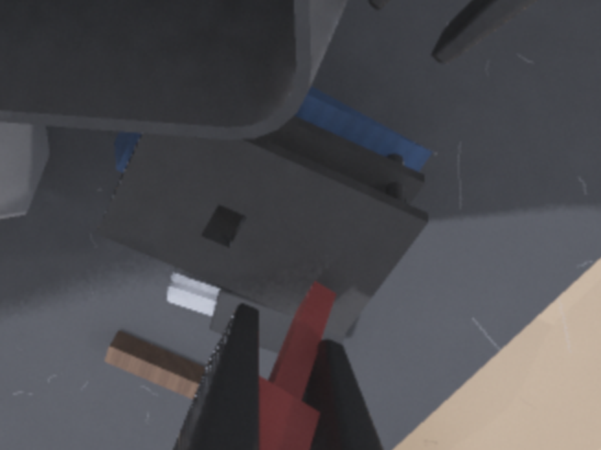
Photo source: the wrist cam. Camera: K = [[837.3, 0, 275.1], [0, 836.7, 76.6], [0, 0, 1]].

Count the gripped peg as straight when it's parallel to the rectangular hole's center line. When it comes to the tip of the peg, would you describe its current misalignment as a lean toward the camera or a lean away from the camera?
Away
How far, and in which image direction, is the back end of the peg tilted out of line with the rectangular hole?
9° to the left
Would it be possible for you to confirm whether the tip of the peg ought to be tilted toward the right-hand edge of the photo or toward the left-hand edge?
It ought to be tilted toward the left-hand edge.
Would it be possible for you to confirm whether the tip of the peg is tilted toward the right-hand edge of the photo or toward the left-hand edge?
It is tilted toward the right-hand edge.
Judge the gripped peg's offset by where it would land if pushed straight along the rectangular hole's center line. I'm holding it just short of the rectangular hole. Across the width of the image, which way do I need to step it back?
To the left.
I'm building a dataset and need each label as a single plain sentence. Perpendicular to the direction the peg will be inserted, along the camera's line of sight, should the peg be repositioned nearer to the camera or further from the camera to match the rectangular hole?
It should be repositioned nearer to the camera.
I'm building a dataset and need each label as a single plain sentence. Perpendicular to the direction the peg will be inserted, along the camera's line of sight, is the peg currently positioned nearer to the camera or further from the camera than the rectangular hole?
It is positioned further from the camera.
